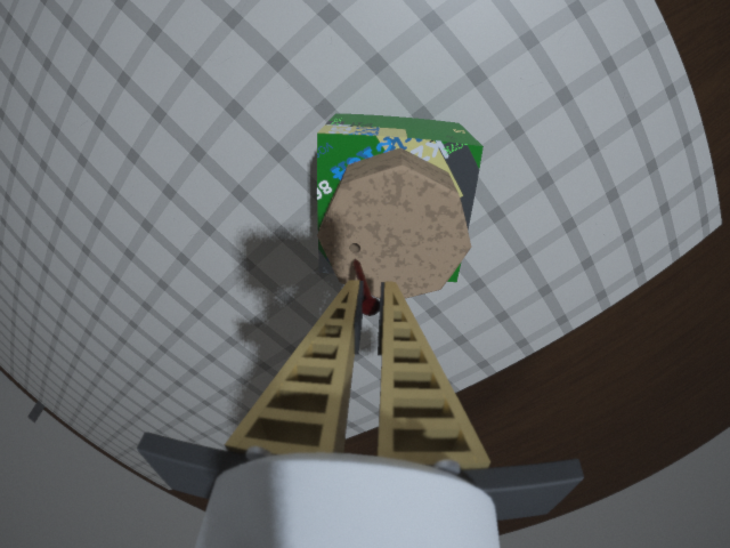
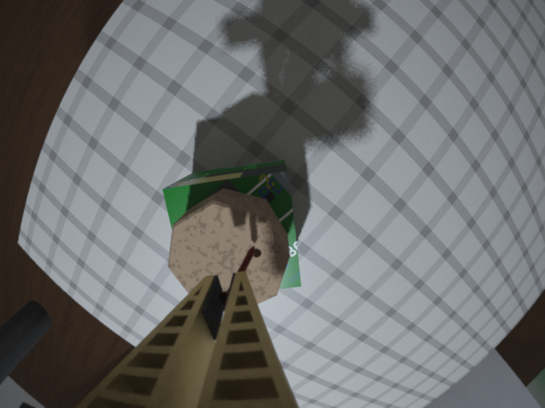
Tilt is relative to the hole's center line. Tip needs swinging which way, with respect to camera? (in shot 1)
Toward the camera.

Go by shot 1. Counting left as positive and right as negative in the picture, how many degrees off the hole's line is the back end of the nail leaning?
-12°

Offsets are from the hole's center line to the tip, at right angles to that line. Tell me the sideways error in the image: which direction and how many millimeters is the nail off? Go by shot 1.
Right, 1 mm

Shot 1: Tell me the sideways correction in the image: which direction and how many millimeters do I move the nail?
Left, 1 mm

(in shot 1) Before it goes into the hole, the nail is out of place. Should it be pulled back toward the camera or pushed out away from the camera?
Pulled back

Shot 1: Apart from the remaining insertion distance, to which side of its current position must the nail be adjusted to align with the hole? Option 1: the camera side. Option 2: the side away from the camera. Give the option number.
1

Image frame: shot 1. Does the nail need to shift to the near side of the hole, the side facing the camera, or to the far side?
near
